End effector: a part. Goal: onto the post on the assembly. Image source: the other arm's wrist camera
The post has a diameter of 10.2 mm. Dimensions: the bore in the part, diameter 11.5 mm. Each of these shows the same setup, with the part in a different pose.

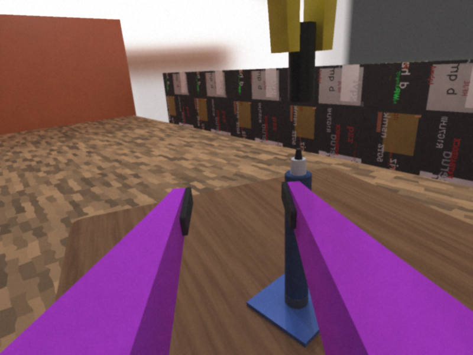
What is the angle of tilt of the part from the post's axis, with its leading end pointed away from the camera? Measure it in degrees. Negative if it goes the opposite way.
0
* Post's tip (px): (298, 148)

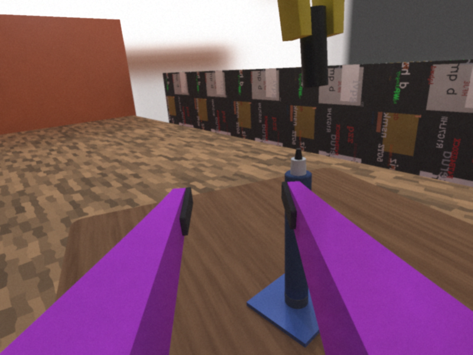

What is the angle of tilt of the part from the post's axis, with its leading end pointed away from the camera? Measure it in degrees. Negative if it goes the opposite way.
-3
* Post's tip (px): (298, 148)
